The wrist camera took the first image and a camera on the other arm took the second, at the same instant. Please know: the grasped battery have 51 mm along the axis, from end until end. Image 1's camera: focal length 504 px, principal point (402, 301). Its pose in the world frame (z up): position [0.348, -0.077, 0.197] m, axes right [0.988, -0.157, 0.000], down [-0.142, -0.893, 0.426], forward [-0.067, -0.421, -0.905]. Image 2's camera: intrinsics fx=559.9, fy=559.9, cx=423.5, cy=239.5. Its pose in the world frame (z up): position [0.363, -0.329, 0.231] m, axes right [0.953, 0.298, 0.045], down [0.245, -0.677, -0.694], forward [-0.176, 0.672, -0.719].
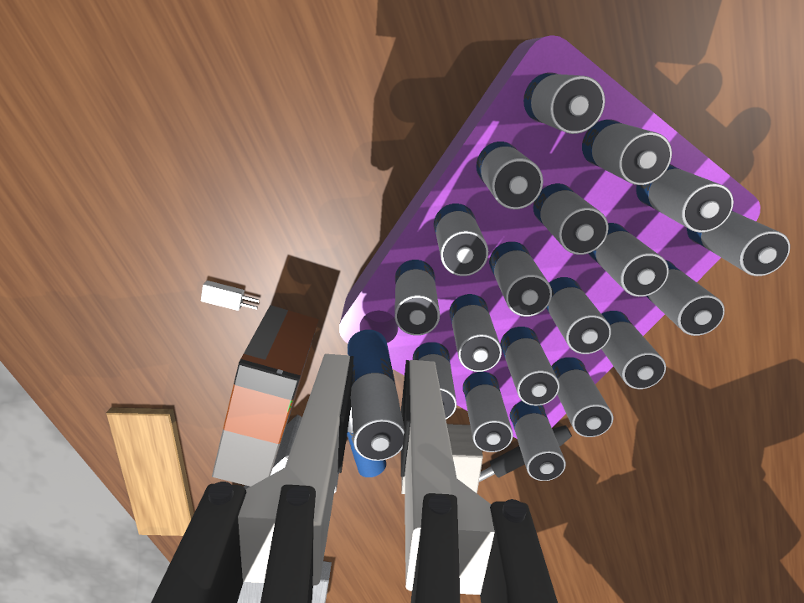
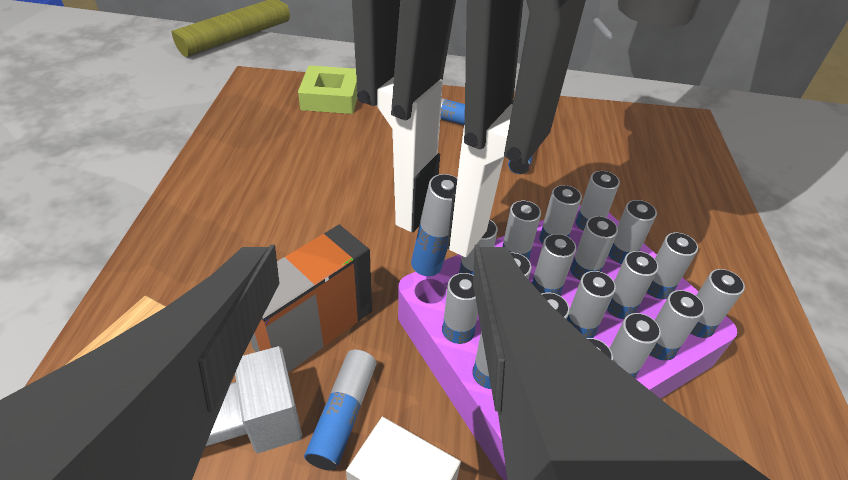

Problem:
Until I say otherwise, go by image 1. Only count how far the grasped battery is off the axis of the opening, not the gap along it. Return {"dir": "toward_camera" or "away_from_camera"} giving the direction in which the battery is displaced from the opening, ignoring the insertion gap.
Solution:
{"dir": "toward_camera"}
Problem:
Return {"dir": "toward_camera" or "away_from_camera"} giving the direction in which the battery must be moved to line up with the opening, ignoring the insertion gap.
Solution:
{"dir": "away_from_camera"}
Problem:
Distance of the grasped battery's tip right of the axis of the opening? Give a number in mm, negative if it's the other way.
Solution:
-4
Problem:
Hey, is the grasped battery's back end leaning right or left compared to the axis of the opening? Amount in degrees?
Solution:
right, 7 degrees
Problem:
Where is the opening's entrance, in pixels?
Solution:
(378, 327)
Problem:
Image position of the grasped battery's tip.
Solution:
(367, 346)
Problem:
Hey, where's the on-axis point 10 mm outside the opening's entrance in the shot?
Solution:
(377, 340)
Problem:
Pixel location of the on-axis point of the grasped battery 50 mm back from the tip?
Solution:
(380, 441)
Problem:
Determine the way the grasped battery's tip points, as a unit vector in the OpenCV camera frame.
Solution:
[-0.13, -0.43, 0.89]
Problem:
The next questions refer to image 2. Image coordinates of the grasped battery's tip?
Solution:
(426, 264)
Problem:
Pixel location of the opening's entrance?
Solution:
(430, 291)
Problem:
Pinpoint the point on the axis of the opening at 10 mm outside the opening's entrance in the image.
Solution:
(431, 277)
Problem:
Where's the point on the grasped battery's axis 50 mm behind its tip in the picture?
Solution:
(447, 186)
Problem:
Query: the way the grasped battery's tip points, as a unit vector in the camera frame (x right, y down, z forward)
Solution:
[-0.16, 0.64, 0.76]
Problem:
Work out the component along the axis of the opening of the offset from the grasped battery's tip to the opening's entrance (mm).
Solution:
16 mm
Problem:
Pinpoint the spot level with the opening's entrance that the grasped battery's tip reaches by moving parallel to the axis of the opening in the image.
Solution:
(424, 286)
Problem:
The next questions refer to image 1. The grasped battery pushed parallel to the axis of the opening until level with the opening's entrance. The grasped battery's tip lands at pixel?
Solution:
(369, 325)
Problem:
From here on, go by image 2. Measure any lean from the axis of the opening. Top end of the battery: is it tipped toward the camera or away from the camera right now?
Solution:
toward
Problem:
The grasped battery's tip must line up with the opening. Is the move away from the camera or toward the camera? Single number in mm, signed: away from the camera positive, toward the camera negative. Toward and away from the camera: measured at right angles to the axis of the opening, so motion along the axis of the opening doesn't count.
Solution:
-2
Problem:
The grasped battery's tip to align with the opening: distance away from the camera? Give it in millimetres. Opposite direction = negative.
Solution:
-2
